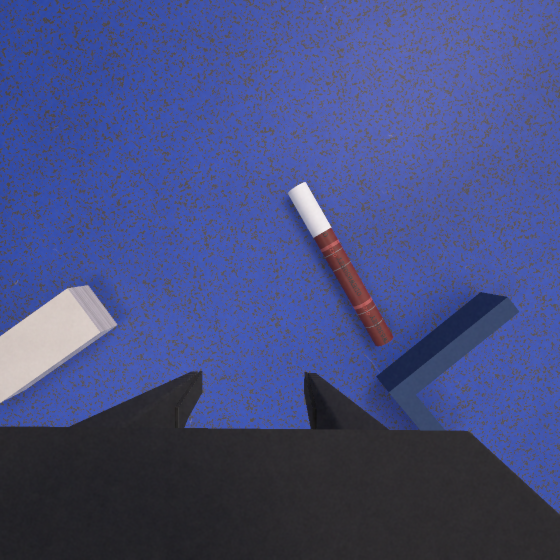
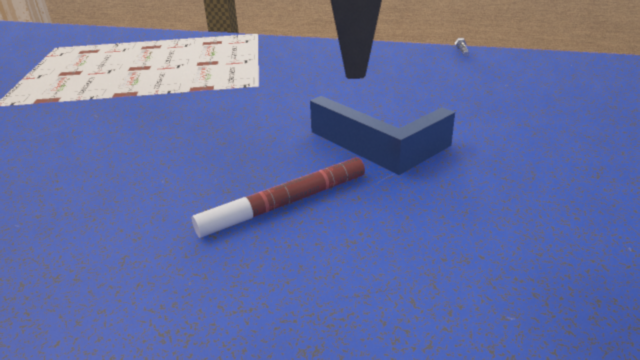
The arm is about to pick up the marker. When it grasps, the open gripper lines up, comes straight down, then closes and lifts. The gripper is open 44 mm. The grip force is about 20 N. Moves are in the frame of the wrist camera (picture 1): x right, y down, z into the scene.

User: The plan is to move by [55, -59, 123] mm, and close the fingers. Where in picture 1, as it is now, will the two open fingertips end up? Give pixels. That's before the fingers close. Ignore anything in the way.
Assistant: [307, 261] and [362, 261]

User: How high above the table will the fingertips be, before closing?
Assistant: 6 mm

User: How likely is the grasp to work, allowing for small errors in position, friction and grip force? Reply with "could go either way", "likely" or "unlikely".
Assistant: likely

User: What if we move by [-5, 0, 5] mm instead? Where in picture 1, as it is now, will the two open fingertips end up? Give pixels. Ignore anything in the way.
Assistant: [195, 377] and [293, 378]

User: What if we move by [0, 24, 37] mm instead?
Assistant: [218, 405] and [299, 406]

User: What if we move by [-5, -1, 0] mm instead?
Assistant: [192, 380] and [293, 381]

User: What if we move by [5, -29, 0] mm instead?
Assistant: [214, 315] and [315, 316]

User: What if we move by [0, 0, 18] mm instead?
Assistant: [211, 370] and [301, 371]

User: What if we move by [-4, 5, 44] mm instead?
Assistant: [212, 367] and [290, 367]

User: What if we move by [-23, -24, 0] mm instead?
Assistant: [149, 325] and [250, 327]

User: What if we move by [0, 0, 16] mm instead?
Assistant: [210, 372] and [301, 372]
